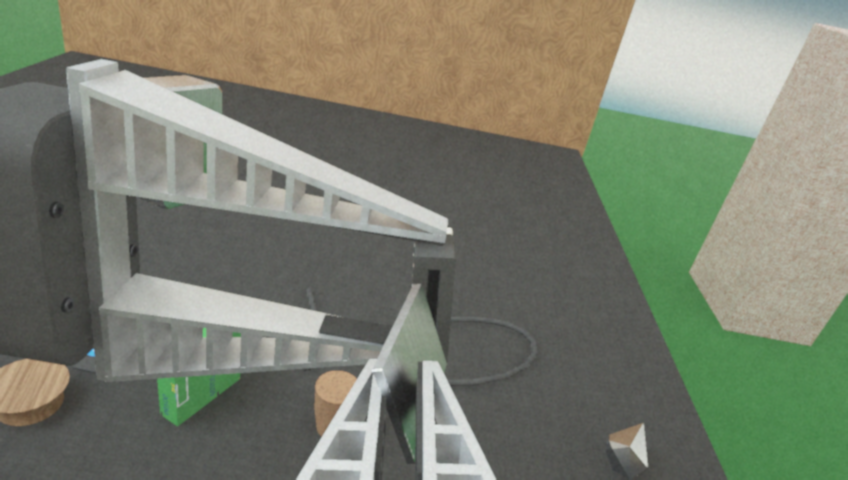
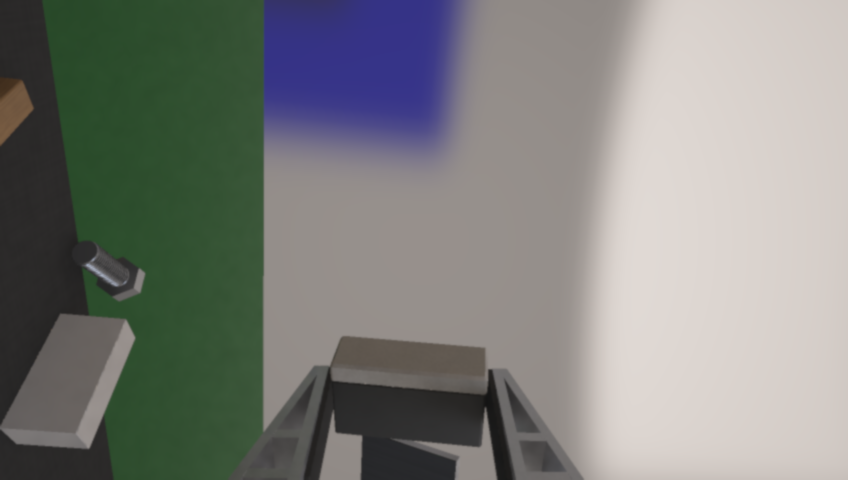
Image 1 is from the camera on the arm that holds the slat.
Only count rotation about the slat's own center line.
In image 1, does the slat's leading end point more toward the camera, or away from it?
away
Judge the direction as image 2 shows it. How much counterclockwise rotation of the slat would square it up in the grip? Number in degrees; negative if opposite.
19
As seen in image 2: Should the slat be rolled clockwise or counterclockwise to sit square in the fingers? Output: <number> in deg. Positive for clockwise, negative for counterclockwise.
-19
